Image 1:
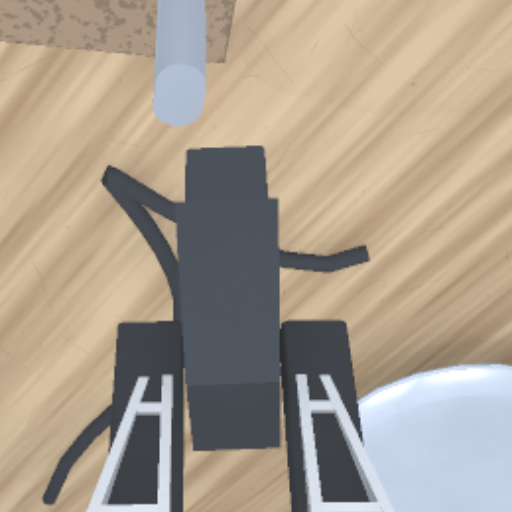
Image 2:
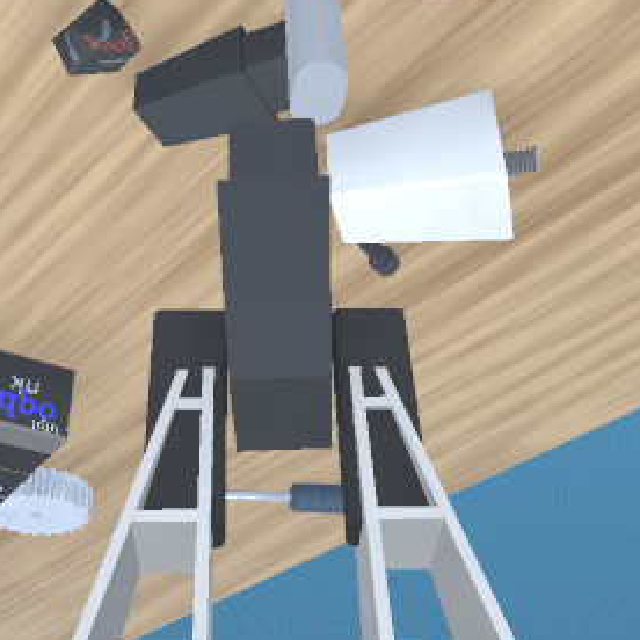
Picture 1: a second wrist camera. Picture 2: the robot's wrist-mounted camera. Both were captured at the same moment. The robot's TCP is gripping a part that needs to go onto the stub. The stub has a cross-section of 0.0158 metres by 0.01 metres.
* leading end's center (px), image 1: (227, 185)
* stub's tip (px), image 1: (179, 96)
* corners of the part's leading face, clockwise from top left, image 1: (185, 147), (264, 144), (265, 221), (192, 224)
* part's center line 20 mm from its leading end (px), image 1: (229, 268)
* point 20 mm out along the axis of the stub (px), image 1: (178, 165)
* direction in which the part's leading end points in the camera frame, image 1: [-0.02, -0.69, 0.72]
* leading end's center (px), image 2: (273, 161)
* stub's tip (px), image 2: (318, 94)
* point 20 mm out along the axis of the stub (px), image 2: (324, 169)
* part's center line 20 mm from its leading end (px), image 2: (276, 251)
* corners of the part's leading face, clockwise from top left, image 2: (228, 120), (314, 116), (315, 200), (235, 203)
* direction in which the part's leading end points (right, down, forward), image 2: [-0.02, -0.69, 0.72]
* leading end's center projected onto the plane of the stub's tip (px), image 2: (270, 79)
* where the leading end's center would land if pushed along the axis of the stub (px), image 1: (224, 110)
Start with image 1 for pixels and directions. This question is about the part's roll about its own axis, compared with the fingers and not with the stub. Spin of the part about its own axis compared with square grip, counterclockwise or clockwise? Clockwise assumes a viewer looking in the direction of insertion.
counterclockwise
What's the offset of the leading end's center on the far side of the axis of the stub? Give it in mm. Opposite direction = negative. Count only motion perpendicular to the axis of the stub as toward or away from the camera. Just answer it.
3.7
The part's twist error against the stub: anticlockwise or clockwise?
The twist error is anticlockwise.
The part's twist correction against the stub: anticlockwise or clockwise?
The twist correction is clockwise.
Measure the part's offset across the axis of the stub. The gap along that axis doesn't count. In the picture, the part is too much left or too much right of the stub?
Too much right
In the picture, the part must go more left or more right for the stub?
More left
